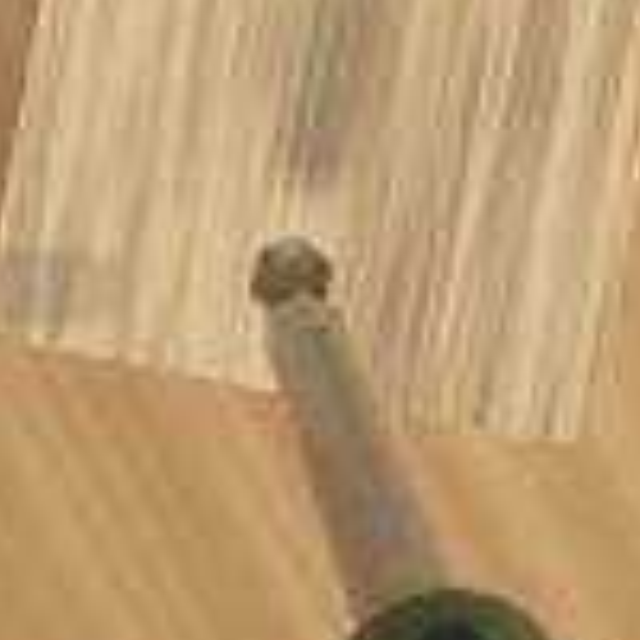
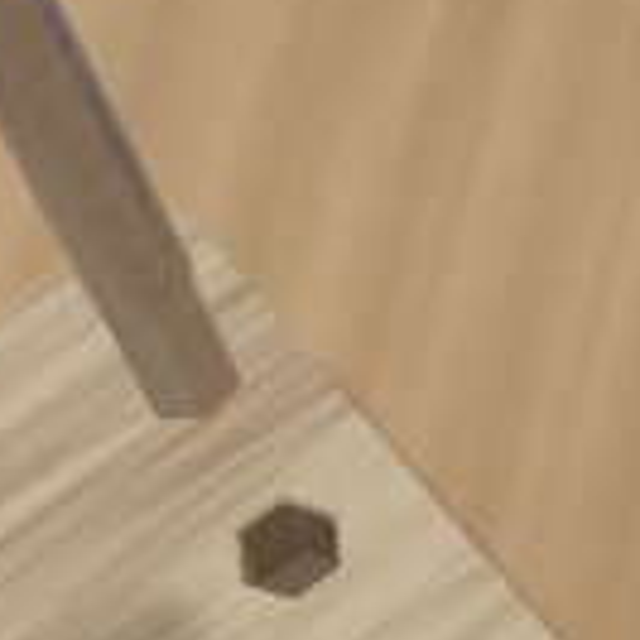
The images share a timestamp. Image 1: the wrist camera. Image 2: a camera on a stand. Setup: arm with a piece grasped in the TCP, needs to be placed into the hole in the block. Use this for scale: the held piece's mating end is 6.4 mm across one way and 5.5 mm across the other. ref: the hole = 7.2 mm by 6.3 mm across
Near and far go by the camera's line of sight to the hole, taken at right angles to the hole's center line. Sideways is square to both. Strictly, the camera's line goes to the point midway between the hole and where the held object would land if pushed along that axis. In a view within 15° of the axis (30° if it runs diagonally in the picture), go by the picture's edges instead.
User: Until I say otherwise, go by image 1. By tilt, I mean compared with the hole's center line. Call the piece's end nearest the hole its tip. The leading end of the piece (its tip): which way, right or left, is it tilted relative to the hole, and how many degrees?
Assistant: Left, 12°
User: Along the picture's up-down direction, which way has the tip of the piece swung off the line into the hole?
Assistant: Upward
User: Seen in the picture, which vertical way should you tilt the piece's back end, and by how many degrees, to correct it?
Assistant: Up, 2°
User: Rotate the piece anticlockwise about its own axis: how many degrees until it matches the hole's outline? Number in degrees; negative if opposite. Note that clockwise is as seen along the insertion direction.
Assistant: -11
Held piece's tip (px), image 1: [302, 329]
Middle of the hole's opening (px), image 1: [289, 279]
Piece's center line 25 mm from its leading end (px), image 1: [337, 423]
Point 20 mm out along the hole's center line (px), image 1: [260, 334]
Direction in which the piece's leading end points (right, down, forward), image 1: [-0.18, -0.05, 0.98]
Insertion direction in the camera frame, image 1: [0.02, -0.01, 1.00]
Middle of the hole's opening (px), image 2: [288, 548]
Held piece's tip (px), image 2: [195, 385]
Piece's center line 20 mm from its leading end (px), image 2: [84, 173]
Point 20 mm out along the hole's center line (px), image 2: [227, 401]
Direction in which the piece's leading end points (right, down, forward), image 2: [0.13, 0.53, 0.84]
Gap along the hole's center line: 18.6 mm
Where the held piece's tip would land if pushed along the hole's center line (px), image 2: [254, 522]
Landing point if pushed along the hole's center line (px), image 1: [325, 278]
